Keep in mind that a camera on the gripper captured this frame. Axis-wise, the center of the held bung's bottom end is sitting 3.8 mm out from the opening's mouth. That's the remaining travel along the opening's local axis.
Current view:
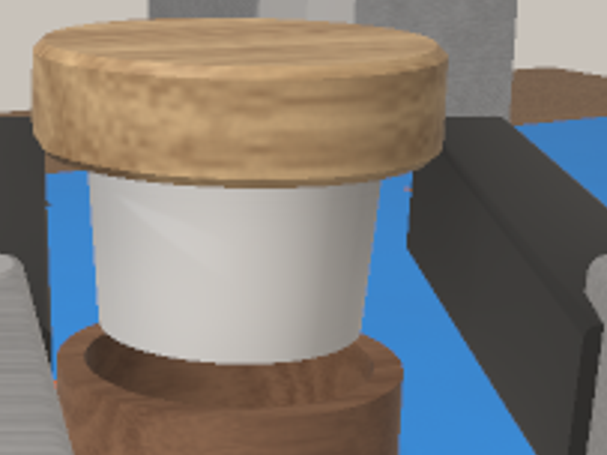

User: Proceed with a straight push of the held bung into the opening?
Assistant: Yes. It's lined up and straight, so guide it straight in.
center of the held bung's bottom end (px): (228, 322)
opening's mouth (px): (227, 357)
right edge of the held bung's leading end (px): (360, 327)
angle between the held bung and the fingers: 97 degrees
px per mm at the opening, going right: 9.8
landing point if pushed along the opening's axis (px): (227, 357)
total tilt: 0 degrees
